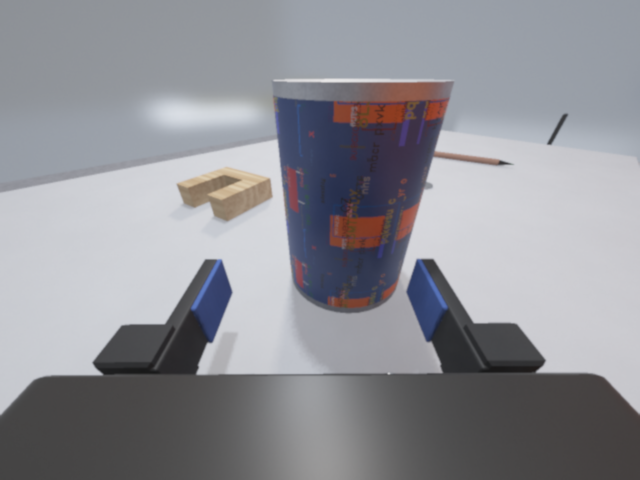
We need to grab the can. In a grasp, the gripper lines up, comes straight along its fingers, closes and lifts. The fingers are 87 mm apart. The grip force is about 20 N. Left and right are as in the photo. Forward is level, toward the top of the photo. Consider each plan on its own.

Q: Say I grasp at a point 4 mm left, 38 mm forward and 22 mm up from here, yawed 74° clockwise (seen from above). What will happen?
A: It slips out as the fingers close.

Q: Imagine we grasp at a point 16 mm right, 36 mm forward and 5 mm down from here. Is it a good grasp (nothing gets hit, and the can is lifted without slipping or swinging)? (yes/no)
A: yes

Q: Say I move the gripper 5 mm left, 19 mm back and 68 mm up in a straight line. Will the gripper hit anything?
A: No.
